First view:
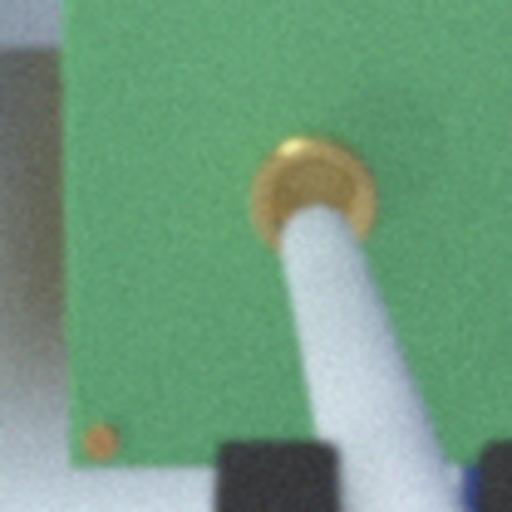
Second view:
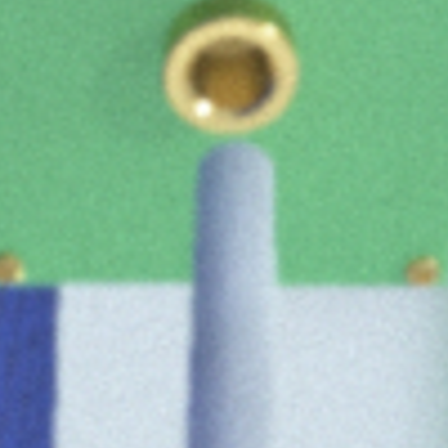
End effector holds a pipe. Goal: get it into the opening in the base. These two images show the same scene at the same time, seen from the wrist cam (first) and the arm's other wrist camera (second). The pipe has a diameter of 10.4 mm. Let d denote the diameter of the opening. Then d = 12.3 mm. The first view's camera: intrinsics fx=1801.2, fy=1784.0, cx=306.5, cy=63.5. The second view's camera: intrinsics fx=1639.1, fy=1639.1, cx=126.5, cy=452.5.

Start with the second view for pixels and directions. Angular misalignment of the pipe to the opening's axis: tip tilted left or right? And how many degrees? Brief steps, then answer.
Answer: Tip at (234, 173)
30 mm back along its center line: (232, 323)
If it were straight, that would be at (242, 320)
The difference has a component of 10.2 px left
At about 8.15 px/mm, that's 10.2 / 8.15 = 1.3 mm
Its back end leans asin(1.3 / 30) = 2° that way, so its tip points right
=> 2 degrees right
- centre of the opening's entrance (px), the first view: (314, 203)
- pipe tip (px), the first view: (318, 243)
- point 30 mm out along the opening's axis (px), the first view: (318, 247)
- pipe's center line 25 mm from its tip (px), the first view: (330, 283)
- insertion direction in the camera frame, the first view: [-0.01, -0.13, 0.99]
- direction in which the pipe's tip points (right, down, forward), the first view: [-0.05, -0.11, 0.99]
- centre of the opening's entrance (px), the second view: (230, 78)
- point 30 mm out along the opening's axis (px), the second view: (237, 204)
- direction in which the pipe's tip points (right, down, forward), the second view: [0.05, -0.73, 0.68]
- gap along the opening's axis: 24.1 mm
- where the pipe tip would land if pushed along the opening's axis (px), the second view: (229, 74)
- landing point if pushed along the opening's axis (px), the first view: (315, 207)
